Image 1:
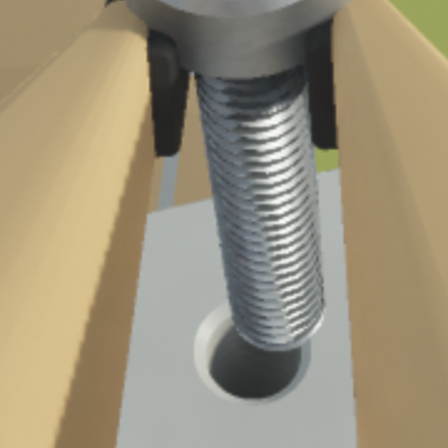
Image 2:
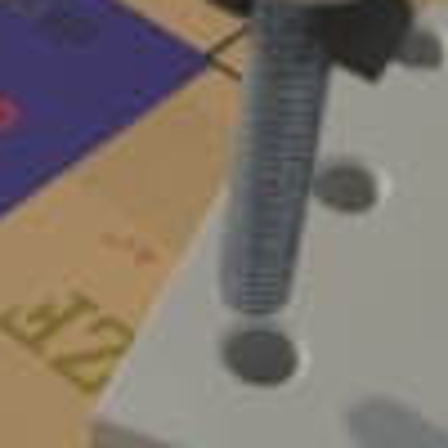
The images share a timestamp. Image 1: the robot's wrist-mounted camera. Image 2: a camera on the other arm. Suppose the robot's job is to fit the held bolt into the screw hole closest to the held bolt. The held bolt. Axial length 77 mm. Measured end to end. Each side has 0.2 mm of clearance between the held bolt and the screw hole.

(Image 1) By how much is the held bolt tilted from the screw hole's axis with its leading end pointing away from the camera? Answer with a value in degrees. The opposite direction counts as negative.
0
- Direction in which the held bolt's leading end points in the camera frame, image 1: [0.10, 0.66, 0.74]
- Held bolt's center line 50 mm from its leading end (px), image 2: [291, 47]
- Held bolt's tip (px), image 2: [253, 291]
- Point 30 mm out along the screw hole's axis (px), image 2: [285, 225]
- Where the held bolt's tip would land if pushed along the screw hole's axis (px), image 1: [282, 352]

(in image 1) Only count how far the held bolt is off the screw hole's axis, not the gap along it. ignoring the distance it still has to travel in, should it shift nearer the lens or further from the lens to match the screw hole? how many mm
further from the lens, 1 mm

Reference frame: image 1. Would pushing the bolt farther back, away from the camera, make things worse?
No
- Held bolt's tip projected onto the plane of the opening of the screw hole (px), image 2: [245, 337]

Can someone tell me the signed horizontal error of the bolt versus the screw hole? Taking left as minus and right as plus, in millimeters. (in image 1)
+4 mm
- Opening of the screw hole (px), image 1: [252, 349]
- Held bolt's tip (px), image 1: [278, 309]
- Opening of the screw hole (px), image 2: [263, 351]
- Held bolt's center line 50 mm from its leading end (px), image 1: [252, 78]
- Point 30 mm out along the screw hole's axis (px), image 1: [236, 230]
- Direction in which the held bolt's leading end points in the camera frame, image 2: [-0.04, 0.66, 0.75]
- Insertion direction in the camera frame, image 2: [-0.04, 0.66, 0.75]

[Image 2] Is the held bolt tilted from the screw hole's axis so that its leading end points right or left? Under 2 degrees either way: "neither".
neither

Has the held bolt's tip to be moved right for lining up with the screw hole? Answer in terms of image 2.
Yes

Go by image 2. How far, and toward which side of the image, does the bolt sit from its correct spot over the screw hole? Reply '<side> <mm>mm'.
left 3mm
